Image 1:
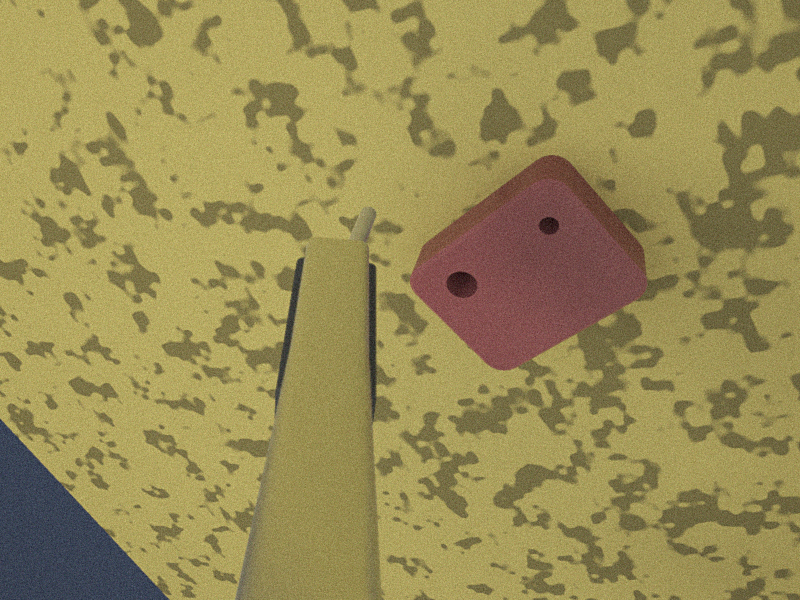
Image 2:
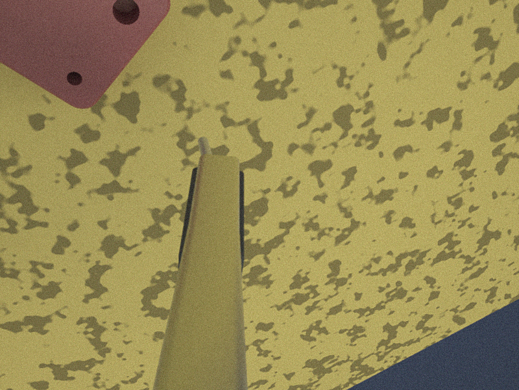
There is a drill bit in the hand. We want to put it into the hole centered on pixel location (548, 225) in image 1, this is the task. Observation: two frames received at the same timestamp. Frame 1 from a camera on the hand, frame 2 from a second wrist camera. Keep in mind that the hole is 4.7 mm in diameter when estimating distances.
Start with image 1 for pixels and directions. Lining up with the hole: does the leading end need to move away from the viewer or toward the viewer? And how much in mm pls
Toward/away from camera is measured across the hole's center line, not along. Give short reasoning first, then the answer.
Image 1: leading end at (368, 212), hole at (548, 225)
Image 2: leading end at (202, 140), hole at (74, 78)
Let g be the gap along the axis, d the offset away from image 1's camera, and s the offset to the right in image 1
s ≈ -37.8 mm
In image 1 it looks 0.7 mm out along the axis: 0.48 g + 0.85 d + 0.2 s = 0.7
In image 2 it looks 12.7 mm out along the axis: 0.39 g - 0.92 d + 0.07 s = 12.7
Solving: g = 26.7 mm, d = -5.4 mm
Final answer: Away, 5.4 mm
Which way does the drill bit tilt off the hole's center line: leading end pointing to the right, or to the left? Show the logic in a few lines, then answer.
Leading end at (368, 212)
10 mm back along its center line: (358, 238)
If it were straight, that would be at (355, 237)
The difference has a component of 3.0 px to the right
At about 5.23 px/mm, that's 3.0 / 5.23 = 0.6 mm
Its rear end leans asin(0.6 / 10) = 3° that way, so its leading end points to the left
Final answer: Left
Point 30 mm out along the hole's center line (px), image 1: (540, 298)
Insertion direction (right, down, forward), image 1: [0.22, -0.56, 0.80]
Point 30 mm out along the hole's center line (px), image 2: (70, 122)
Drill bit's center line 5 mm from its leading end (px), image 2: (204, 149)
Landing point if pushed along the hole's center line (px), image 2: (189, 102)
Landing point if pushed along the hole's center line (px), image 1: (398, 158)
